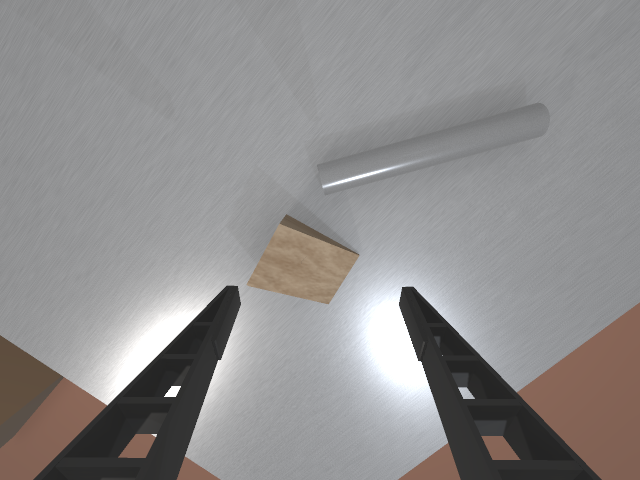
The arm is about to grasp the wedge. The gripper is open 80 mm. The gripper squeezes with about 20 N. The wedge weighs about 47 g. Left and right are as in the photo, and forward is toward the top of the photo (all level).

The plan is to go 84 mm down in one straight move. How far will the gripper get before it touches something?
About 58 mm
